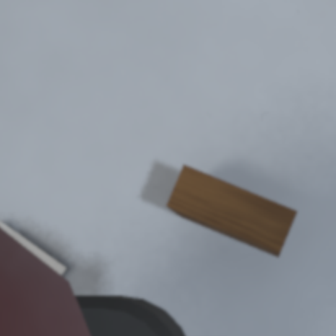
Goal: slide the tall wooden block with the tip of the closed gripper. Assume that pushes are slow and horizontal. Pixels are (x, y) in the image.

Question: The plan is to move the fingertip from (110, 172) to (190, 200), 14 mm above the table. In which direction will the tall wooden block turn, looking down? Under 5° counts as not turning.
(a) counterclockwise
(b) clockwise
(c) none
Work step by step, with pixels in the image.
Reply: In the image, it goes mostly right.
The center of mass is at (234, 214).
The push's line passes through the center of mass.
Pushing right, through the center of mass, slides it with almost no turn.
Answer: c
